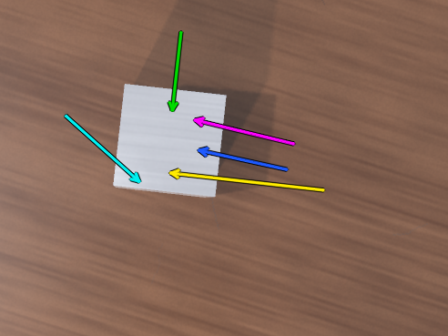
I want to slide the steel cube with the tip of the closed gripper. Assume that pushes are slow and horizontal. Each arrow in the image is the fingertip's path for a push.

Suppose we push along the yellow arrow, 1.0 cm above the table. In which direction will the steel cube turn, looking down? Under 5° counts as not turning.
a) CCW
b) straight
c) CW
c
